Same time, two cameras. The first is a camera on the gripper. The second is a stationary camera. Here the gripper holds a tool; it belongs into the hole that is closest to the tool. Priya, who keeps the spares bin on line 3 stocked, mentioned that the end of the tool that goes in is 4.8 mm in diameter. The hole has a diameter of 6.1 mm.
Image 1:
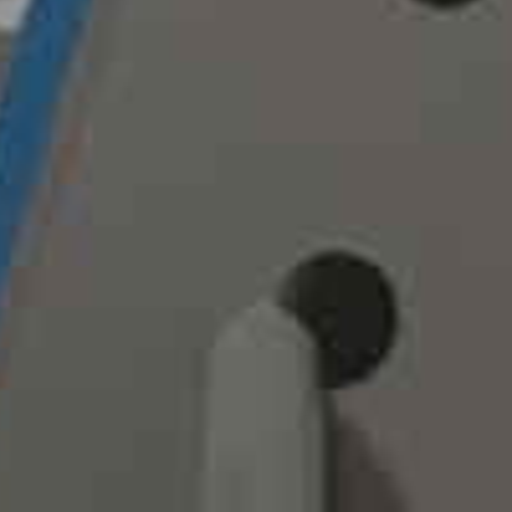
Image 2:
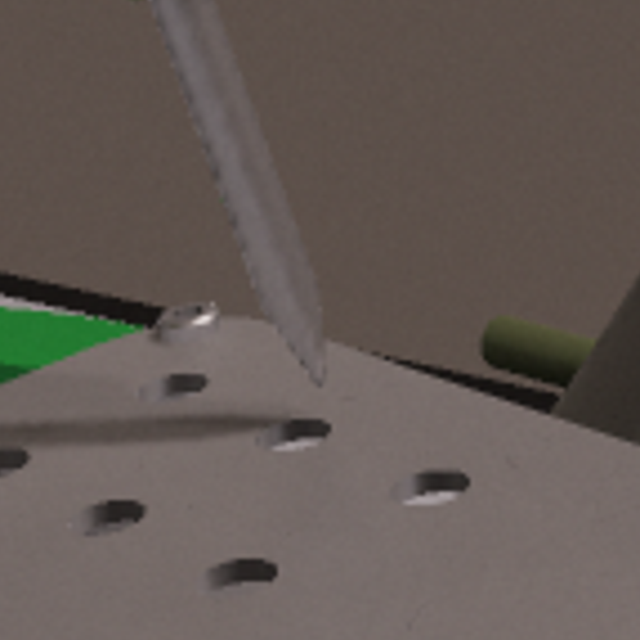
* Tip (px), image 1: [265, 304]
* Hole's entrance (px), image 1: [335, 321]
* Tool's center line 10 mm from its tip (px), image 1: [264, 391]
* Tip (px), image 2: [322, 386]
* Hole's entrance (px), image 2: [293, 434]
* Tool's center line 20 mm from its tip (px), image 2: [235, 147]
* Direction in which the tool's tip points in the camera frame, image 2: [0.35, 0.94, 0.06]
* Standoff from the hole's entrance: 2.7 mm
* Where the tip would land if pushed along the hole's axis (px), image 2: [328, 418]
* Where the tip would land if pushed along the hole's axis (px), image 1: [260, 299]

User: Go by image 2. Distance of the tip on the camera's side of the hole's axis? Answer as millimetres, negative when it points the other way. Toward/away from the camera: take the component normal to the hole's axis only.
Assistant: -1.9

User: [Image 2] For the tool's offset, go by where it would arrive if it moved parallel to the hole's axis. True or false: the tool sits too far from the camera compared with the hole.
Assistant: True

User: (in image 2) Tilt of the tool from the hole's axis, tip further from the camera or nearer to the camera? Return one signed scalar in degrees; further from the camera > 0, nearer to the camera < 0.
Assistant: -14.5

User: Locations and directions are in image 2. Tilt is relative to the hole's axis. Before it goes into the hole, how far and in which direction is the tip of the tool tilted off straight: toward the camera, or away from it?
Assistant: 14.5° toward the camera

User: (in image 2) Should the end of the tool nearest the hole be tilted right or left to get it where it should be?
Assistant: left

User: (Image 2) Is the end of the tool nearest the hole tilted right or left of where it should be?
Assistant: right
